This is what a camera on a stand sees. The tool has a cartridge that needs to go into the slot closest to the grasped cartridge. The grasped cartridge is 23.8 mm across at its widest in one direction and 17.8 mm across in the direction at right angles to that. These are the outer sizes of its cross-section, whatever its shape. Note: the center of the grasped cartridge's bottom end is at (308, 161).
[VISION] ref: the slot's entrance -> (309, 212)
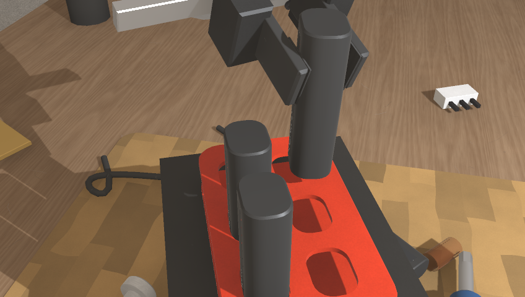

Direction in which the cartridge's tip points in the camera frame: [-0.03, 0.77, 0.63]
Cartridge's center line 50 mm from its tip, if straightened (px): (315, 59)
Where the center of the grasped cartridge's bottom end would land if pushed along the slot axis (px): (305, 205)
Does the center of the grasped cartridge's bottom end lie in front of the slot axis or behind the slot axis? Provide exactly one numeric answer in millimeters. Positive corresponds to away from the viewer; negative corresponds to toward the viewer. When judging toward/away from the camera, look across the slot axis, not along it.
5.1
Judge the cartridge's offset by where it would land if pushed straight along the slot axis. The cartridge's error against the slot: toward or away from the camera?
Away
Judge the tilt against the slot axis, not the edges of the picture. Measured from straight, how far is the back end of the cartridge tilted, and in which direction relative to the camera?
2°, toward the camera
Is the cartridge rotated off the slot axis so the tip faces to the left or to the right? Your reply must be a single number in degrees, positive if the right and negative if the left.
-2
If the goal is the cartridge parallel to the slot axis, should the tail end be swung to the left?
Yes
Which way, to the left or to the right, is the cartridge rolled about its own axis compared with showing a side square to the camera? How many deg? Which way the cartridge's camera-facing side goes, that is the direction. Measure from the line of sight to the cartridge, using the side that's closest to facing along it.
Right, 11°
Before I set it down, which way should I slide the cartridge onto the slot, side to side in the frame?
Right
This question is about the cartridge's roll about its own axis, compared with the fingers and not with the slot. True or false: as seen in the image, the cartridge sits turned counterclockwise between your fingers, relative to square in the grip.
False
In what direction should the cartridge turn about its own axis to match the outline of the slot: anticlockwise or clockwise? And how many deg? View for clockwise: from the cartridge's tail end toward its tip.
Anticlockwise, 9°
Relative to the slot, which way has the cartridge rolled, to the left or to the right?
Left
